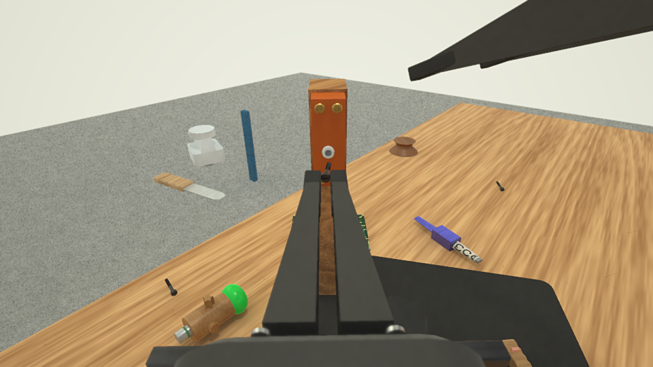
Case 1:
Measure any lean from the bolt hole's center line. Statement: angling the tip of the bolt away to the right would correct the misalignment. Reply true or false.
false
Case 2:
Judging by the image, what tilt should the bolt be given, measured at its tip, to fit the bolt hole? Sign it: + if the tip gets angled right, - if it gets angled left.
-6°
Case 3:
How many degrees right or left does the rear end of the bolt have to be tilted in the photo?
6° right.
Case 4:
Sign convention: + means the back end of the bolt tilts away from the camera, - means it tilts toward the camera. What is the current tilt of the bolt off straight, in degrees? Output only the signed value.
-4
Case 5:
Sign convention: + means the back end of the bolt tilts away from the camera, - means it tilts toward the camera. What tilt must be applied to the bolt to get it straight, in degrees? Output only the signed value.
+4
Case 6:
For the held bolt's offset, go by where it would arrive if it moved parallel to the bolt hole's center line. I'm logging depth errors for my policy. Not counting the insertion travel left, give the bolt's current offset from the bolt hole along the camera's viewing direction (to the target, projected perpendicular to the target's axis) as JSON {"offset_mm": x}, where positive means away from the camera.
{"offset_mm": 4.1}
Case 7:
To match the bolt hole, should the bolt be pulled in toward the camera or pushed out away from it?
Pulled in
